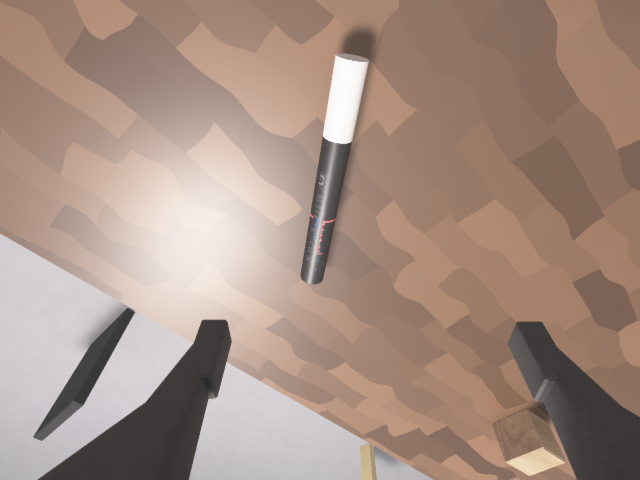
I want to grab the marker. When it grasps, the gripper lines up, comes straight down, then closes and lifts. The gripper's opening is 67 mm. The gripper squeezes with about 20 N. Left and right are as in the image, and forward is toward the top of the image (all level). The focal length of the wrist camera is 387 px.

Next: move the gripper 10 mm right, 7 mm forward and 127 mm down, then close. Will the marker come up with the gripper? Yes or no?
No

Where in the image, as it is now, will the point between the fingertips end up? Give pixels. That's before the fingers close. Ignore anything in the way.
(367, 125)

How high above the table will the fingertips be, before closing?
21 mm

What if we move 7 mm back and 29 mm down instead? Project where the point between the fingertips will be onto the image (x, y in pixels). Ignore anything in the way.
(359, 275)

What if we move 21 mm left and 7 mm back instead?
(282, 347)

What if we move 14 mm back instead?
(365, 368)

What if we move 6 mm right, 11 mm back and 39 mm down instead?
(374, 265)

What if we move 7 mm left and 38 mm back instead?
(337, 417)

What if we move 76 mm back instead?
(353, 477)
